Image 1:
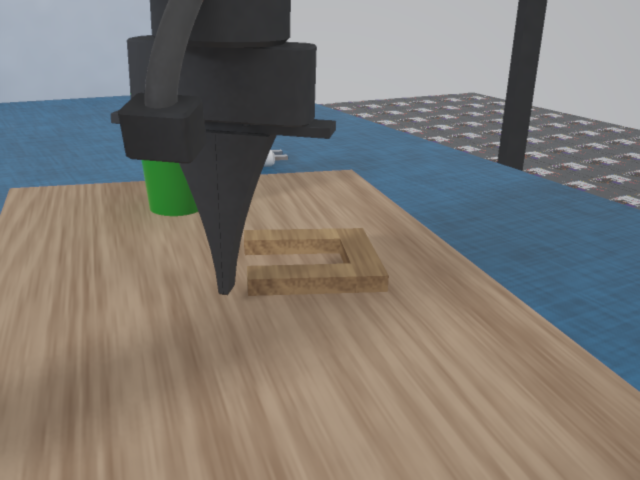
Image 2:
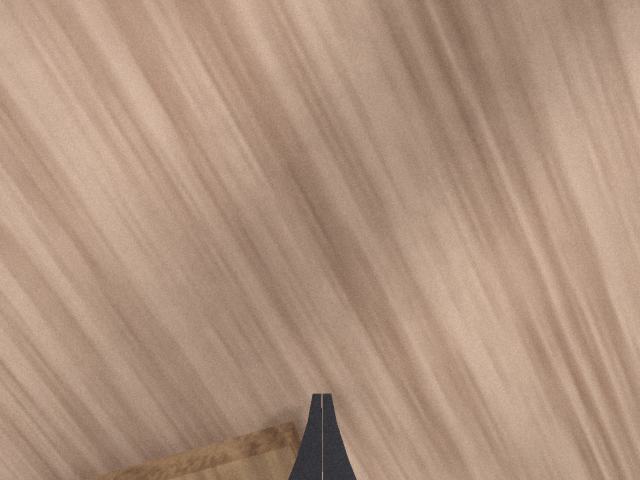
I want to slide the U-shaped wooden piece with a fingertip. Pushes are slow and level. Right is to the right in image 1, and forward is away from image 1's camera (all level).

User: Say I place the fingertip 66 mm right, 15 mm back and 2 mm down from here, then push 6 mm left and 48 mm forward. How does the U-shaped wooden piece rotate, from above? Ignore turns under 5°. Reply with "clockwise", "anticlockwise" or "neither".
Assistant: neither
